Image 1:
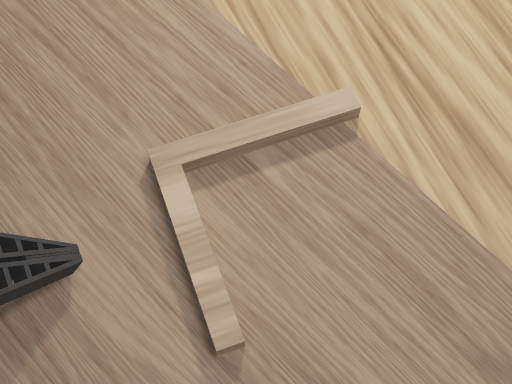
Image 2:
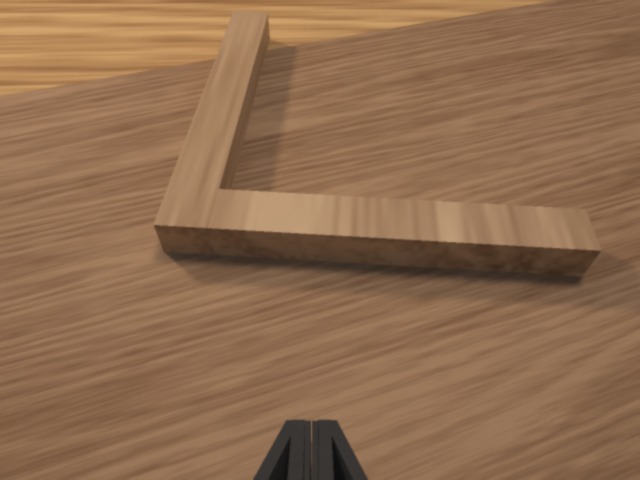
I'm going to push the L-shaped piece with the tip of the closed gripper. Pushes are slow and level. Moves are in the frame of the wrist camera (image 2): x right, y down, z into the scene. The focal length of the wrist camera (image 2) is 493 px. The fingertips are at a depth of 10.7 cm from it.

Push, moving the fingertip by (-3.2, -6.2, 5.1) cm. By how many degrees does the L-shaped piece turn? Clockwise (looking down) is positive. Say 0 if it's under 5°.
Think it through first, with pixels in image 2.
The push goes from (311, 448) to (213, 185).
In image 2, it goes mostly up.
The center of mass is at (295, 158).
The push's line passes left of the center of mass.
Pushing up, left of the center of mass, turns it clockwise.
Answer: 11
